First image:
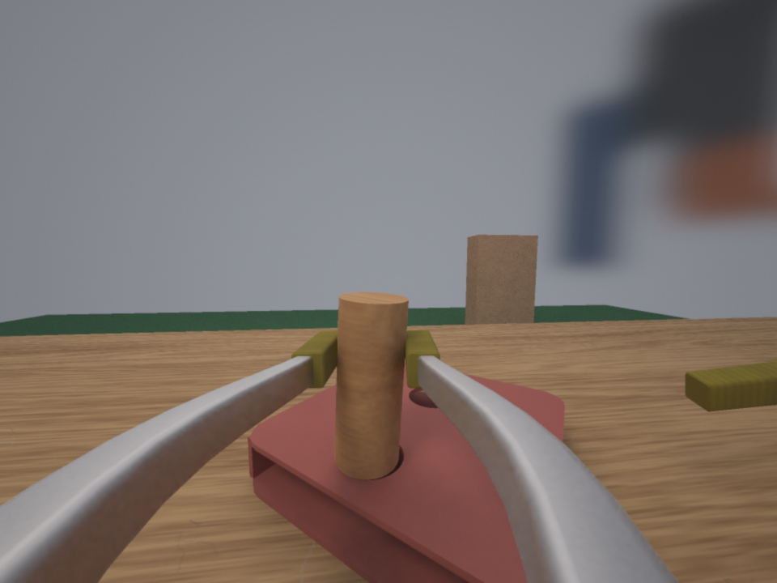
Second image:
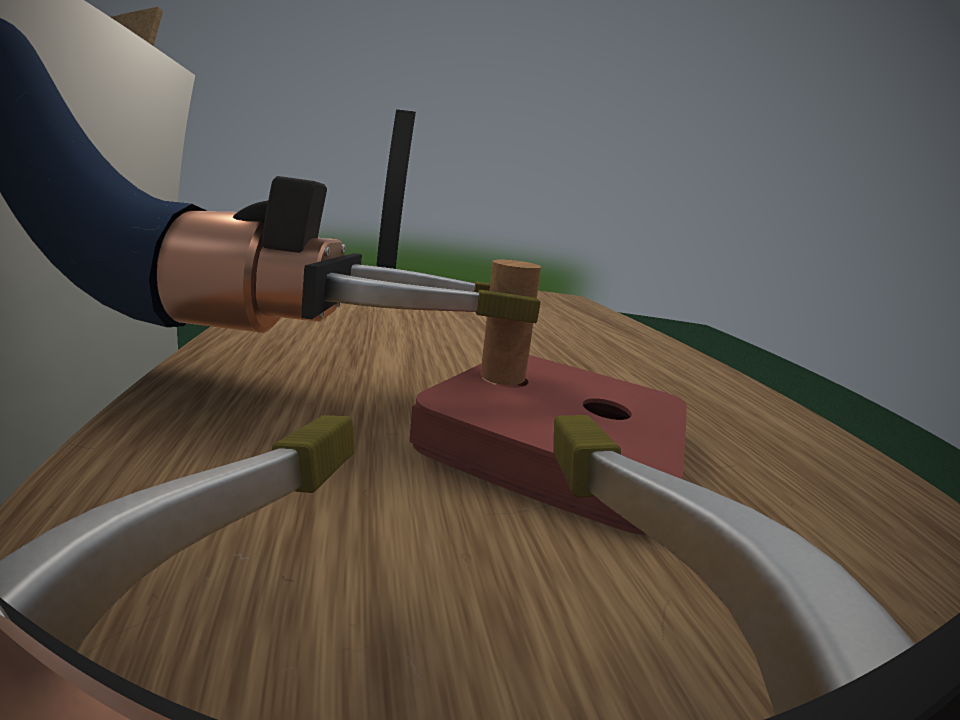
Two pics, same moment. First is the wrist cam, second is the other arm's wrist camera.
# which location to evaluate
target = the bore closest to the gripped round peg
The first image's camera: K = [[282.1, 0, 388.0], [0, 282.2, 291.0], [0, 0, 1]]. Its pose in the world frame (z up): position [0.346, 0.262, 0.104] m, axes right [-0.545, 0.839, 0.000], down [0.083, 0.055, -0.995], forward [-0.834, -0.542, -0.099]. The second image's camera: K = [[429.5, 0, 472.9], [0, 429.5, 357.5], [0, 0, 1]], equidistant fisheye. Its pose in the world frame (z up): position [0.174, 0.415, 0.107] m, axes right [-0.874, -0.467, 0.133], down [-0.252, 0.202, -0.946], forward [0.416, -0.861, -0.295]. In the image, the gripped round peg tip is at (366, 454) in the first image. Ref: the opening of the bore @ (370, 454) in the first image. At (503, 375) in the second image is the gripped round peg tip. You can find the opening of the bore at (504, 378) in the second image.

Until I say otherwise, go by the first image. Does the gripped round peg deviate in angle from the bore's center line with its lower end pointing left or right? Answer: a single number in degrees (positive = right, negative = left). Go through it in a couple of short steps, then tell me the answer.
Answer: Lower end at (366, 454)
50 mm back along its center line: (372, 336)
If it were straight, that would be at (365, 335)
The difference has a component of 6.3 px right
At about 2.57 px/mm, that's 6.3 / 2.57 = 2.5 mm
Its top leans asin(2.5 / 50) = 3° that way, so its lower end points left
=> -3

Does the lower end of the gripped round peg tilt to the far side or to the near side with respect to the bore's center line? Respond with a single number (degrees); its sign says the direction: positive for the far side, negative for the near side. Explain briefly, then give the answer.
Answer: If it were straight, the gripped round peg would be seen about 54° from end-on
It's seen about 52° from end-on
Its top leans 54 - 52 = 2° to the near side, so its lower end points to the far side
=> 2

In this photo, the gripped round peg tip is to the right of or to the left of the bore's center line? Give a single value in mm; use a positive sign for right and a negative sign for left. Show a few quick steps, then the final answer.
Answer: Lower end at (366, 454), bore at (370, 454)
Gap along the axis ≈ 1.0 mm
Pushed straight in, it lands at (366, 456)
Its miss has a component of 3.6 px left
Scale that way ≈ 2.43 px/mm
Offset = 3.6 / 2.43 = 1.5 mm
=> -1.5

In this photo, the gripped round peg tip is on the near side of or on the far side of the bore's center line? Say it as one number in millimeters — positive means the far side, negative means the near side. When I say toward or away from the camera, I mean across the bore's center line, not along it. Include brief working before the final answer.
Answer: The first image: lower end at (366, 454), bore at (370, 454)
The second image: lower end at (503, 375), bore at (504, 378)
Let g be the gap along the axis, d the offset away from the first image's camera, and s the offset to the right in the first image
s ≈ -1.5 mm
In the first image it looks 0.3 mm out along the axis: 0.81 g + 0.58 d = 0.3
In the second image it looks -1.4 mm across the axis (right is positive): 0.96 d + 0.28 s = -1.4
Solving: g = 1.1 mm, d = -1.0 mm
=> -1.0

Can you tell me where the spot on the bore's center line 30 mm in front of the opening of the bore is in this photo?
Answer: (369, 385)

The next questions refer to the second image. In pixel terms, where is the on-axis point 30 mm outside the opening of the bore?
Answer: (513, 328)

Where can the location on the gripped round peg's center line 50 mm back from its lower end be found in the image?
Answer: (513, 291)

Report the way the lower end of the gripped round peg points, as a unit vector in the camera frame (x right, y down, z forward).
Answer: [-0.09, 0.93, 0.35]

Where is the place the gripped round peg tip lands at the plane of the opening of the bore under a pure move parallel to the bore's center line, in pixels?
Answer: (502, 377)

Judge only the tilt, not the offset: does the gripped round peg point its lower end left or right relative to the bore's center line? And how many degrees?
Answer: Right, 2°
